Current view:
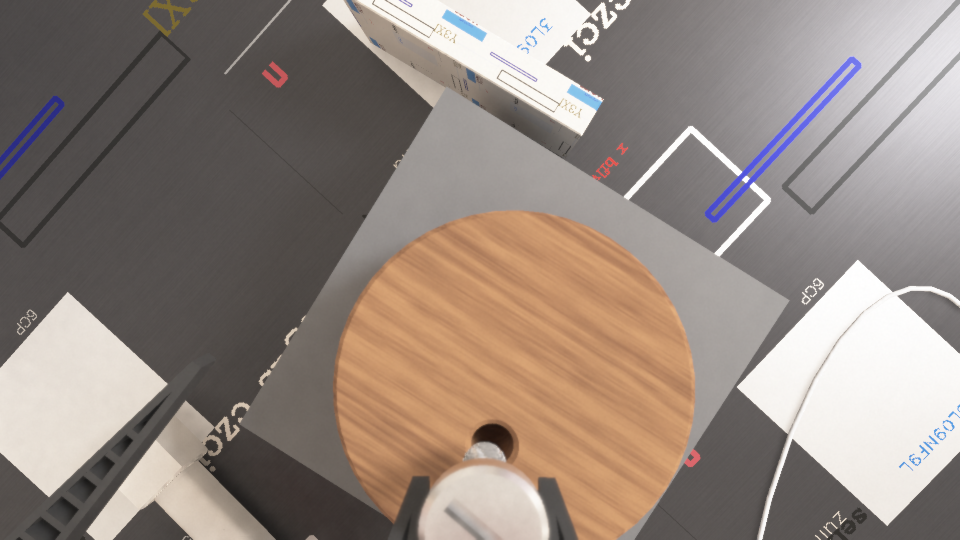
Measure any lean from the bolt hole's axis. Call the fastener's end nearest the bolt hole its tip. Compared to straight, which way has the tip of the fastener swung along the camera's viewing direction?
Away from the camera
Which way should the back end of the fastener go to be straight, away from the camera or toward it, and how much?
Away from the camera, 8 degrees.
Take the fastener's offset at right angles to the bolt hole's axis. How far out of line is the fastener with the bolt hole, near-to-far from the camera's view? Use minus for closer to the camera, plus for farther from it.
+1.4 mm
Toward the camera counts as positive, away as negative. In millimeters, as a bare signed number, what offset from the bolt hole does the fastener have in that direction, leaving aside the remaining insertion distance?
-1.4
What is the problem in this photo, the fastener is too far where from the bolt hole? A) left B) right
A
